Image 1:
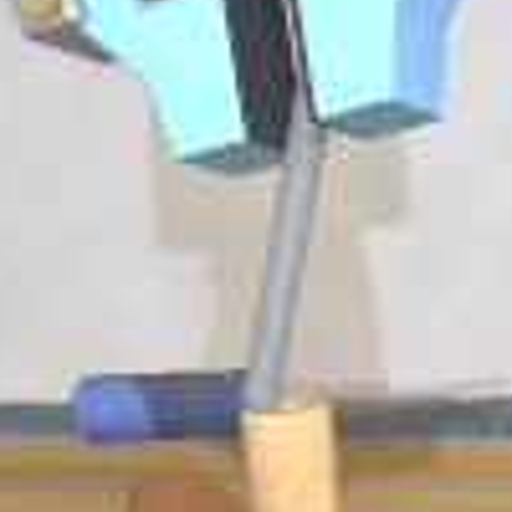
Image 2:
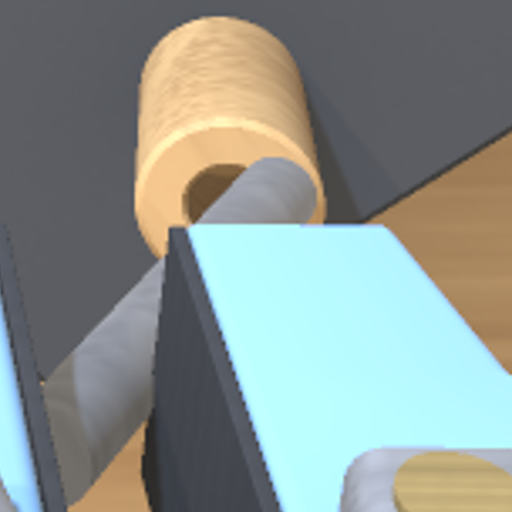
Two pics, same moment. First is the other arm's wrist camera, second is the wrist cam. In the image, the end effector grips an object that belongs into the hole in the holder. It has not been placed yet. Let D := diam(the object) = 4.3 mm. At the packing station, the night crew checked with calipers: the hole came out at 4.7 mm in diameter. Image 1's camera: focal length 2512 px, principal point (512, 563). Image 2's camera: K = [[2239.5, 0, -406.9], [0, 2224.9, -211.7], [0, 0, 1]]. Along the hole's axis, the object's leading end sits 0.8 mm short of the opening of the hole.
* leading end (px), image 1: (259, 402)
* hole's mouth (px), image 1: (285, 406)
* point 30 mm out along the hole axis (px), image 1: (259, 139)
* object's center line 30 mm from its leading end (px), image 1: (306, 143)
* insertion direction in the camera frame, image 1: [0.07, 0.96, 0.26]
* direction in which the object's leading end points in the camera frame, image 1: [-0.21, 0.92, 0.34]
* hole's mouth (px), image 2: (229, 207)
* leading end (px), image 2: (278, 193)
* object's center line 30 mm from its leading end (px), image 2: (103, 391)
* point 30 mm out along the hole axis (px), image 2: (245, 436)
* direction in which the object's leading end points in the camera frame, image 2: [0.52, -0.14, 0.84]
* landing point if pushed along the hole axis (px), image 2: (277, 188)
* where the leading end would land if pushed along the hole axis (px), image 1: (260, 408)
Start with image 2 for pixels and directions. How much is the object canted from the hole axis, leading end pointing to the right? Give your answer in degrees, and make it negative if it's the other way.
17
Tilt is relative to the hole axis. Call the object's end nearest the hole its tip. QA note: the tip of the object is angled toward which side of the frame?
Right
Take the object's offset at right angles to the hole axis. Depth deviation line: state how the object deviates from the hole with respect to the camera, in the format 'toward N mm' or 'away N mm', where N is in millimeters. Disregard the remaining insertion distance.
toward 1.0 mm
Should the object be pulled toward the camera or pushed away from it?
pushed
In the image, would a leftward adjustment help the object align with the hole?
Yes
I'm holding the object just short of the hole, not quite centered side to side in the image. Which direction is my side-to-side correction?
Leftward.
